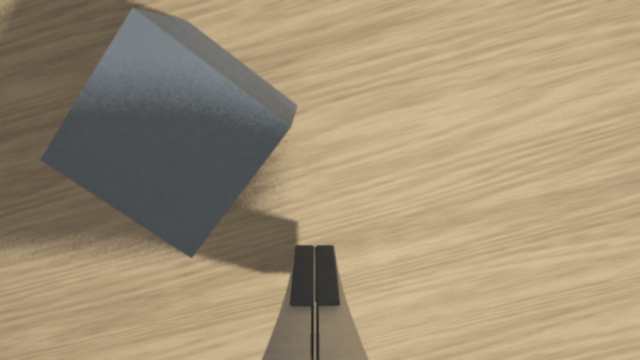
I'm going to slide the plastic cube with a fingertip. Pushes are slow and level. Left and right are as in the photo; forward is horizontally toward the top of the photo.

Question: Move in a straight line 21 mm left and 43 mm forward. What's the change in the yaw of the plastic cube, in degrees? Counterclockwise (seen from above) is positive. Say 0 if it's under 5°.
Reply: 26
